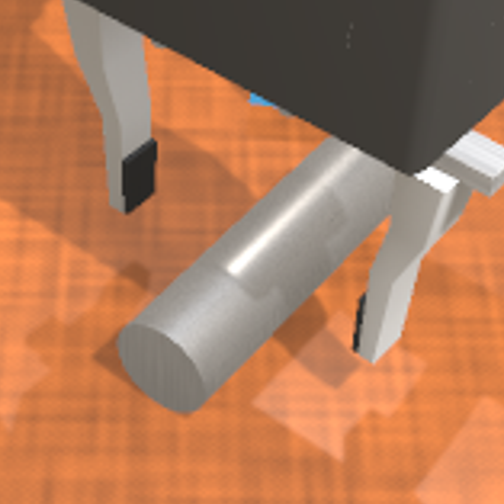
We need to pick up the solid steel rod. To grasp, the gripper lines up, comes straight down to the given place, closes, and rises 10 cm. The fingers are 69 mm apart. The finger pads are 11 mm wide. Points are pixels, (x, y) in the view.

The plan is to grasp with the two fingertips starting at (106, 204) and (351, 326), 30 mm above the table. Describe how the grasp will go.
The fingers miss it, and close on air.
